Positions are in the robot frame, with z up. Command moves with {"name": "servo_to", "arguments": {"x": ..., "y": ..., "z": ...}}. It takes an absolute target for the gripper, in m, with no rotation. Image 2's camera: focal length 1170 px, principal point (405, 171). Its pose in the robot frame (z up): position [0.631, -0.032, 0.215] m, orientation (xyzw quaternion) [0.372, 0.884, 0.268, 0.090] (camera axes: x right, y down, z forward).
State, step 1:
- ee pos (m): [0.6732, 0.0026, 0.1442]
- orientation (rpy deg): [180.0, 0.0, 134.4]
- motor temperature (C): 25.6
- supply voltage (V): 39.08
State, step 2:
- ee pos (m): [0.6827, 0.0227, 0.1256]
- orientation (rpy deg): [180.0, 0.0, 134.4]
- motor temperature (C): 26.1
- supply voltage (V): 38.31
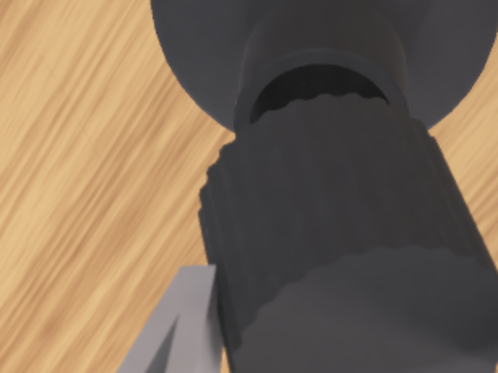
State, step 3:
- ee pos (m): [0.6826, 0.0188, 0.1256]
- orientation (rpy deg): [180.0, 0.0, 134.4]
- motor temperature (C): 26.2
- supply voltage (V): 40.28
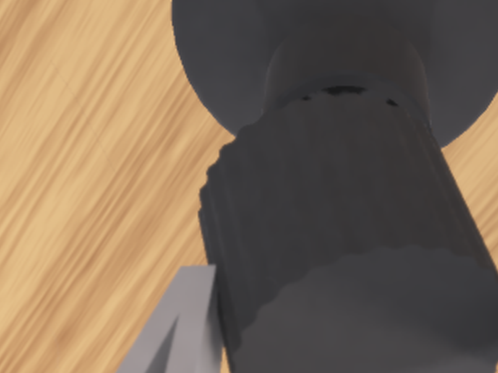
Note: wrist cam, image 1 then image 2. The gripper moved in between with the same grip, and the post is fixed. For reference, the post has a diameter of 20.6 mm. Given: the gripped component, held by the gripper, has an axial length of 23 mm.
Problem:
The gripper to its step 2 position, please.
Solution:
{"name": "servo_to", "arguments": {"x": 0.6827, "y": 0.0227, "z": 0.1256}}
